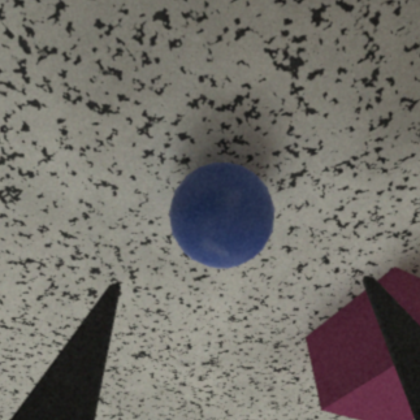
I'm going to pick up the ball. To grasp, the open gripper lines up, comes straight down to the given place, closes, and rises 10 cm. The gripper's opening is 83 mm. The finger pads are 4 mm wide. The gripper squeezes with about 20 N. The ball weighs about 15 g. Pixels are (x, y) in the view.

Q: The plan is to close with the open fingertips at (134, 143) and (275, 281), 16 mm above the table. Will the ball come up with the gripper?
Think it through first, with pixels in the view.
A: Way in: clear.
The fingers overlap it by 19 mm from their tips.
Width at the pads: 34 mm
Once gripped, the pads press on it about 20° from head-on.
Weight: about 15 g
Center of mass: (222, 214), 5 mm horizontally from the middle of where it's gripped
The pads can hold that.
Answer: Yes
